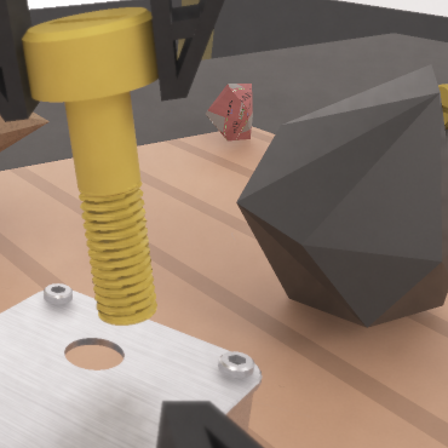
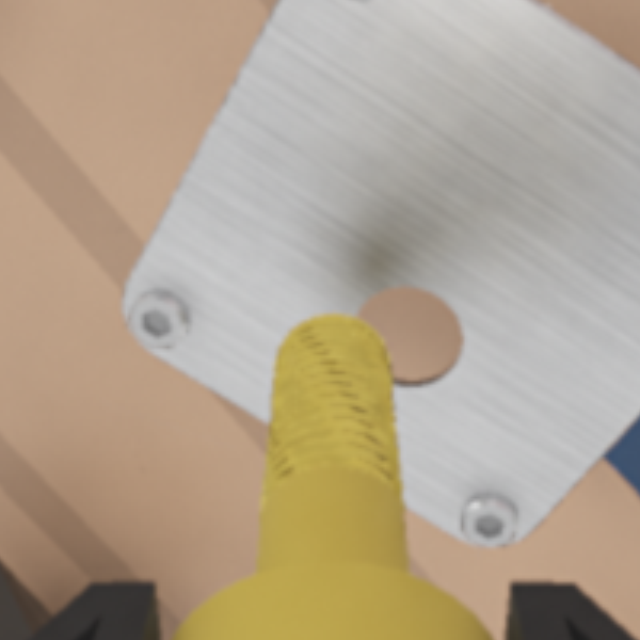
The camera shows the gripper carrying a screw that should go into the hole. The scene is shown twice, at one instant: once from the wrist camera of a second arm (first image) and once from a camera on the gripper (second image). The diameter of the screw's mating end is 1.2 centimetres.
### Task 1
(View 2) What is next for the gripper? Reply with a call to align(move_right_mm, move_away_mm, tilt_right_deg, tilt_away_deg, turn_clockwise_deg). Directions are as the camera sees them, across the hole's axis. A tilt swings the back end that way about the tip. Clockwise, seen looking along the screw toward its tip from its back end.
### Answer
align(6.7, 0.6, -10, 2, 0)
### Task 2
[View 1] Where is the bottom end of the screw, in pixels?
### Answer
[127, 312]
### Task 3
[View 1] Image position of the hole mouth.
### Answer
[94, 353]
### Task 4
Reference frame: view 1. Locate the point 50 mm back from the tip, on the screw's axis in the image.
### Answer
[91, 58]
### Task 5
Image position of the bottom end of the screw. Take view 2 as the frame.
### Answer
[332, 363]
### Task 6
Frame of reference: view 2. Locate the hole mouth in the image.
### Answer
[407, 338]
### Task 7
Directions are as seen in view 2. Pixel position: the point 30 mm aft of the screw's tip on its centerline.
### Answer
[332, 549]
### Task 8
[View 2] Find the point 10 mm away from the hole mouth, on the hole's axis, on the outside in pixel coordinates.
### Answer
[395, 380]
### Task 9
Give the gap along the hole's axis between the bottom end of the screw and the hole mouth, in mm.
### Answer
11.7 mm
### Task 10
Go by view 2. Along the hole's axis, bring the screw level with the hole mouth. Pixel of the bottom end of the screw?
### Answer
[351, 314]
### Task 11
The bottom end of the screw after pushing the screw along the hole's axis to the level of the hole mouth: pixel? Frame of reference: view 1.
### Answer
[124, 362]
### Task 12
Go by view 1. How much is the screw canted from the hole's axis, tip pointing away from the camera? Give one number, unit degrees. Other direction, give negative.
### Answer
-2
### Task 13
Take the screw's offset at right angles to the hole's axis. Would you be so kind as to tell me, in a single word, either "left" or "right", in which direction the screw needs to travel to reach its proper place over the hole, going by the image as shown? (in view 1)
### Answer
left
